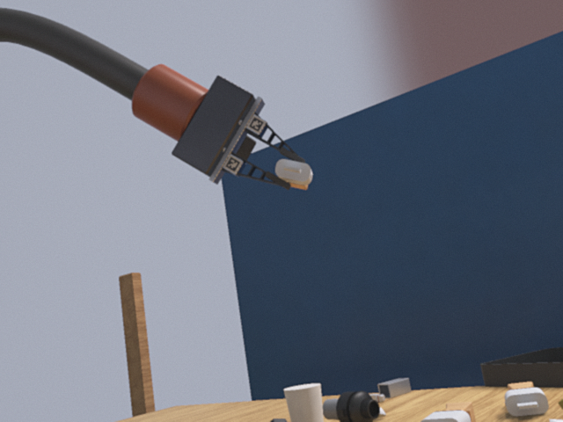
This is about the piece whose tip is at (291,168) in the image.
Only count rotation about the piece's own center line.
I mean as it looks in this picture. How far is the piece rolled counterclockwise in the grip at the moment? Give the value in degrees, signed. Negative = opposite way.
18
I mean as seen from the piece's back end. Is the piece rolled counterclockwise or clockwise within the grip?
clockwise
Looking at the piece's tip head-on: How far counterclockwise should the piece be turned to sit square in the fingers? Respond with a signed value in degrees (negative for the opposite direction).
-18
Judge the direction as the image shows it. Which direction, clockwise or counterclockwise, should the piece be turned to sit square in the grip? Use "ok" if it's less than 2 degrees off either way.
clockwise
